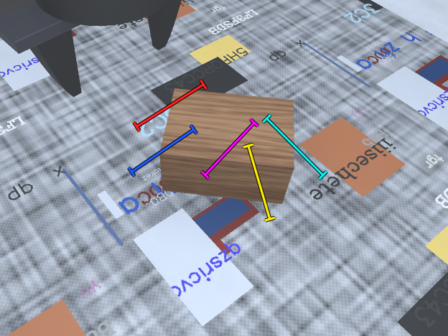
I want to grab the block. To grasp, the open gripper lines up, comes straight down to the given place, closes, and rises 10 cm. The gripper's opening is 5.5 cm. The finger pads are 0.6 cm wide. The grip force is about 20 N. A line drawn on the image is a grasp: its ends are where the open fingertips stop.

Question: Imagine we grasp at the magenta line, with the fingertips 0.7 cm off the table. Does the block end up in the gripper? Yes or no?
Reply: No
